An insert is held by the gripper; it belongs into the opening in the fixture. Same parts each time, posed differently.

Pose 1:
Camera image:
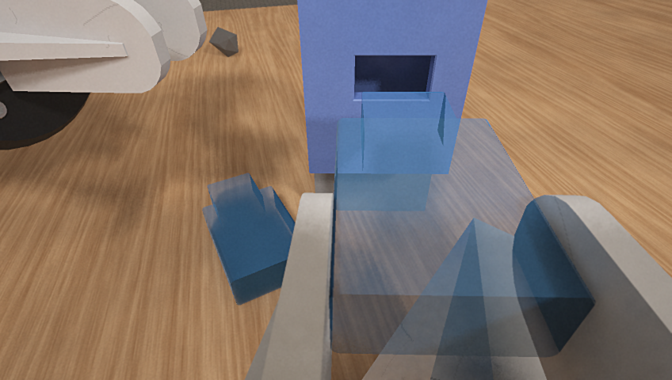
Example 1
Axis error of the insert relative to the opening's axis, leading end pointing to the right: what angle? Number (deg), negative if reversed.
0

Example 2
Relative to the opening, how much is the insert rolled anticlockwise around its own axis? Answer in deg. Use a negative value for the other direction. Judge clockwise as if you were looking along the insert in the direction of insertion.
0

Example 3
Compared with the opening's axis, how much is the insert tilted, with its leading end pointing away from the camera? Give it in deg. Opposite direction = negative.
0

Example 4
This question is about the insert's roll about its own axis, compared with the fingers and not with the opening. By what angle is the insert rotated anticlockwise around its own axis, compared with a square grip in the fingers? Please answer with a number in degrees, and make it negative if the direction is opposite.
0
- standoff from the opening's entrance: 21 mm

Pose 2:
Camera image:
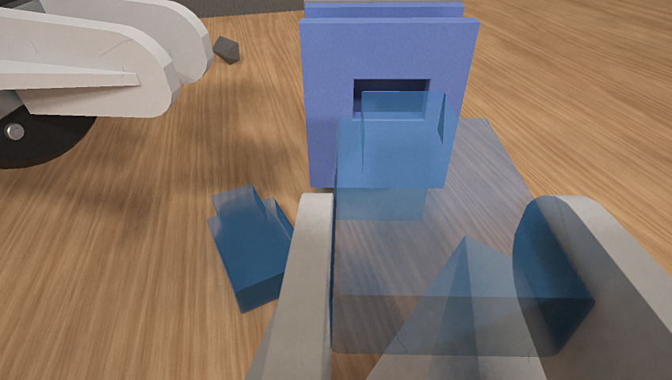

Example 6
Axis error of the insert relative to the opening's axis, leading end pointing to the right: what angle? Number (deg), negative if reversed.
0

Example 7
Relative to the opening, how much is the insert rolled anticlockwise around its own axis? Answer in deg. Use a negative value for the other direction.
0

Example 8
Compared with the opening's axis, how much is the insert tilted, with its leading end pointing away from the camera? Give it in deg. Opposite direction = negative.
0

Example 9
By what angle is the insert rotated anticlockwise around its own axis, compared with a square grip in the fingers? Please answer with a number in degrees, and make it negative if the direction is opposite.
0
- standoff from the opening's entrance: 22 mm
